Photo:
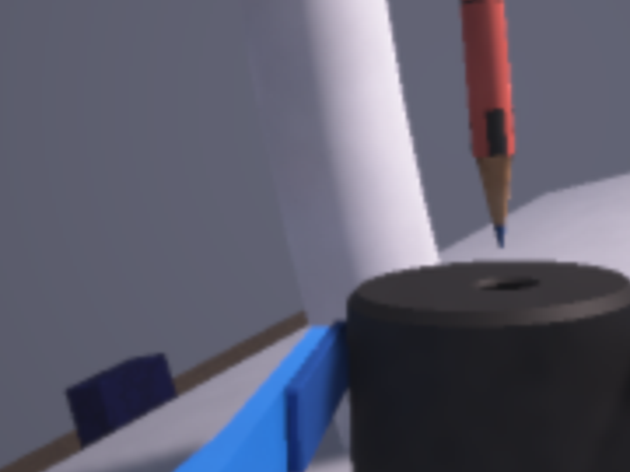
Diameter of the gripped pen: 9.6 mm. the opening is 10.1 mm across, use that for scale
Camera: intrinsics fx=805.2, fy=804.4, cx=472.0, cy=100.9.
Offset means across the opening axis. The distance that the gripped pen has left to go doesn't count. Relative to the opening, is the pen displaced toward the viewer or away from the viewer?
Away from the viewer

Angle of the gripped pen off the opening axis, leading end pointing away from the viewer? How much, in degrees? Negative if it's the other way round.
2

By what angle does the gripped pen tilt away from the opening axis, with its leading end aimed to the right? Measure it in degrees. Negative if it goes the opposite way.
2

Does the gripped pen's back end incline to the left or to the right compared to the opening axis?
Left
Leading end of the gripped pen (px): [501, 247]
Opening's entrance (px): [505, 283]
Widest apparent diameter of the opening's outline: 59 px
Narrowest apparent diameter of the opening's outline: 11 px
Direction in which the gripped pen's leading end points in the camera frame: [0.08, 1.00, -0.01]
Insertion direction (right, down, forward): [0.04, 1.00, -0.04]
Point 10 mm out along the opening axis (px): [503, 224]
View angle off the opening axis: 80 deg
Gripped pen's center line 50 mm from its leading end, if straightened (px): [492, 21]
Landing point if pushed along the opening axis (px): [501, 250]
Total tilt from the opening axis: 3 deg
